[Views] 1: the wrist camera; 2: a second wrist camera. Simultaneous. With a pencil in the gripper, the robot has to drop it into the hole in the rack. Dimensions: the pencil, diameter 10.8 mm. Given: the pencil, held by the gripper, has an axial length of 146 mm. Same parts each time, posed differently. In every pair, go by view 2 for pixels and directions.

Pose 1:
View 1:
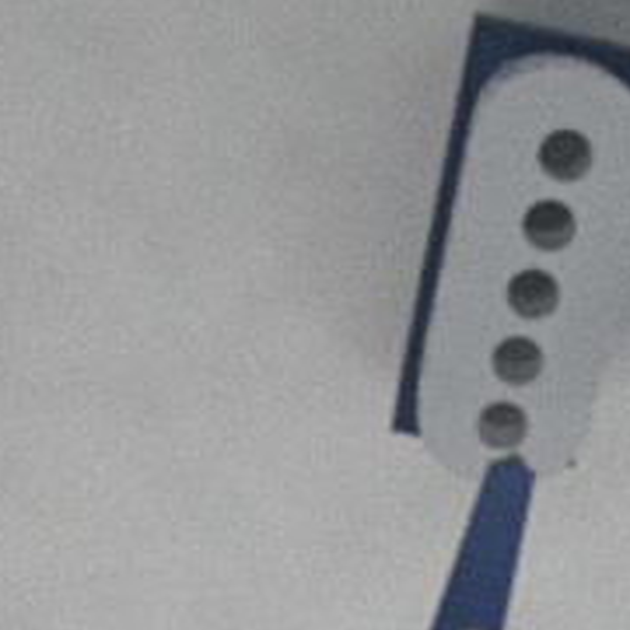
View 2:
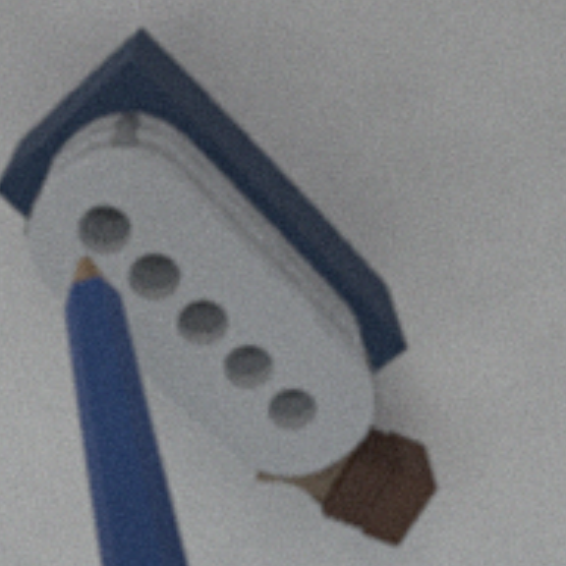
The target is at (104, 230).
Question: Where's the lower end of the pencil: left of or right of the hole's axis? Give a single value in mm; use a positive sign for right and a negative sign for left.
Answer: -3

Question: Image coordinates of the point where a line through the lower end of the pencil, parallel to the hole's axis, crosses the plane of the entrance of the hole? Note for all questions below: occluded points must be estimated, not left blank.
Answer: (87, 235)

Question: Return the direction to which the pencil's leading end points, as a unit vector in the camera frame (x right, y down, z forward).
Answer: [-0.21, -0.62, 0.76]

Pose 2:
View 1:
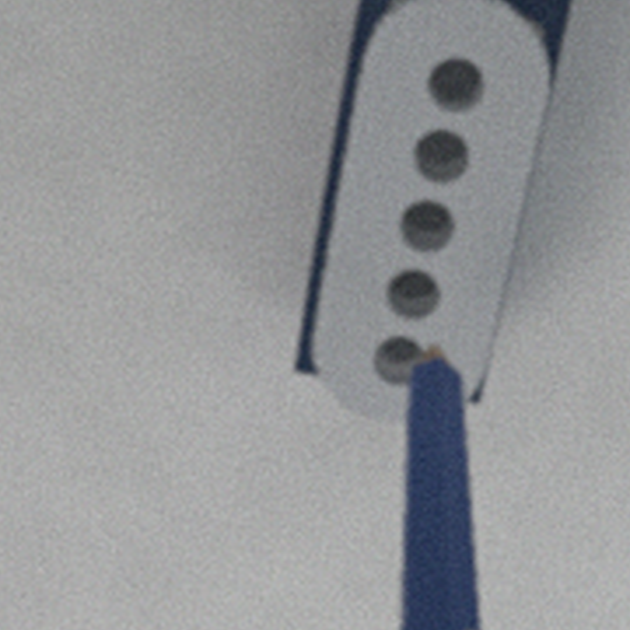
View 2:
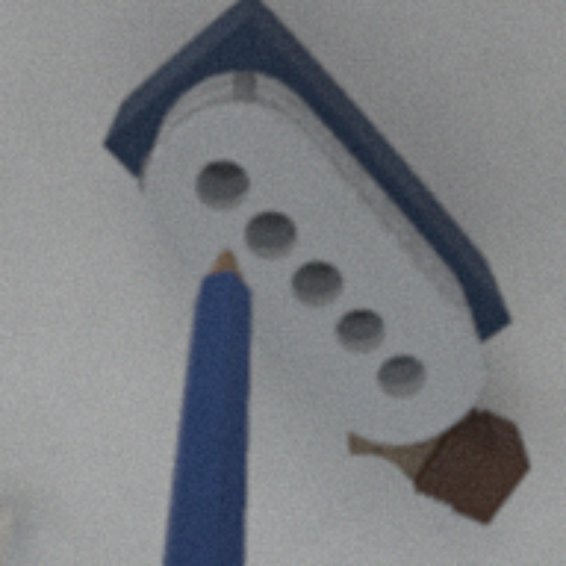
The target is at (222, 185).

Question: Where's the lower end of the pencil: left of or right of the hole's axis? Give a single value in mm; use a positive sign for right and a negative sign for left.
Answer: 2

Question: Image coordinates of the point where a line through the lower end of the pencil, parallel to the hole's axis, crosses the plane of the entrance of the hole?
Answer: (229, 229)

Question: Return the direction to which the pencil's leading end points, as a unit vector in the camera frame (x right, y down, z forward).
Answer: [0.00, -0.63, 0.77]
